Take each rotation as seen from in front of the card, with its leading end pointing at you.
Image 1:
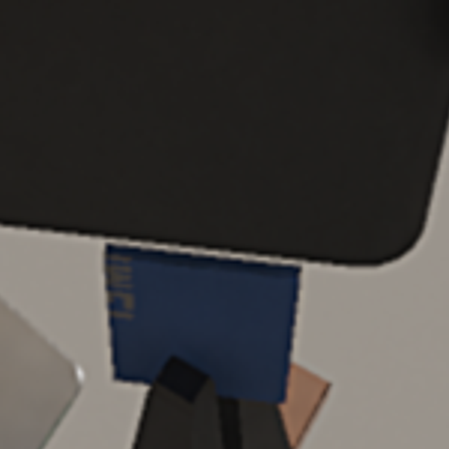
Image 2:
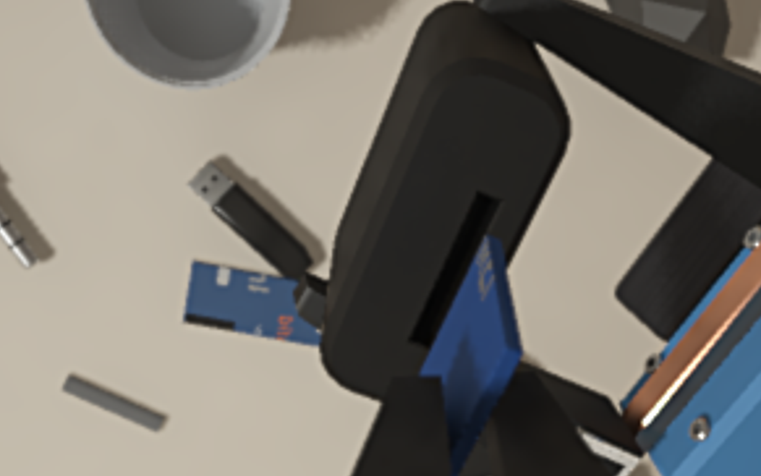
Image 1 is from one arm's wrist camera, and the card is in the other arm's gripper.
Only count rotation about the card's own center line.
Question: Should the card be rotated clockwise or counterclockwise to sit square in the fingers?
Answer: Clockwise

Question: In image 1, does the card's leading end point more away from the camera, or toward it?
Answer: Toward

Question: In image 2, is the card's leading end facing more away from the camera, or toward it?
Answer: Away
